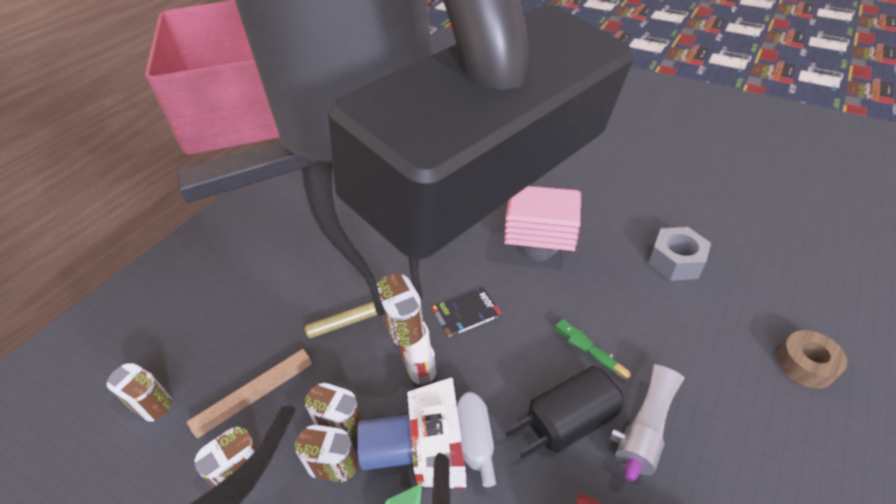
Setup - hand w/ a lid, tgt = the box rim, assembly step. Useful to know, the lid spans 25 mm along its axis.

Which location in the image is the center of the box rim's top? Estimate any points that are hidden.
(412, 325)
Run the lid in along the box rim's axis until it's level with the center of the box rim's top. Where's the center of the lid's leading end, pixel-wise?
(404, 333)
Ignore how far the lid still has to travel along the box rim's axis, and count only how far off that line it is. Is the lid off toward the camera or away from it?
toward
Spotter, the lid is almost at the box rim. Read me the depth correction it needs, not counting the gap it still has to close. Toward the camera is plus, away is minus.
-4.2 mm
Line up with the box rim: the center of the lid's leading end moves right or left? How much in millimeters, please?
Right, 4.9 mm
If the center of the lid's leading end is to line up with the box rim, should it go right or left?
Right
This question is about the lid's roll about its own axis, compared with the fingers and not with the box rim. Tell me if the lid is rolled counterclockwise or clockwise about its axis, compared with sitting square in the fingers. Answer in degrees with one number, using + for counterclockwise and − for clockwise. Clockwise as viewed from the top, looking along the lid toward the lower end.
0
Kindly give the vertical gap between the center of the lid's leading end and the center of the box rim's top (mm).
6.9 mm
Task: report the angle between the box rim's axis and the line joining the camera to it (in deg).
36°
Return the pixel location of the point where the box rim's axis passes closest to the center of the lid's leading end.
(411, 317)
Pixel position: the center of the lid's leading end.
(403, 325)
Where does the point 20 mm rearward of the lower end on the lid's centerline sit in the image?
(398, 300)
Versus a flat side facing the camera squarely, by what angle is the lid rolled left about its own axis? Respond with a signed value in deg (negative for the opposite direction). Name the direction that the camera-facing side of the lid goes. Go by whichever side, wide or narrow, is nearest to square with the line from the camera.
-15
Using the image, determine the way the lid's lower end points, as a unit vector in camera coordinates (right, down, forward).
[0.04, 0.69, 0.72]
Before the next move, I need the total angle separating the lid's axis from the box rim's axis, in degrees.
0°
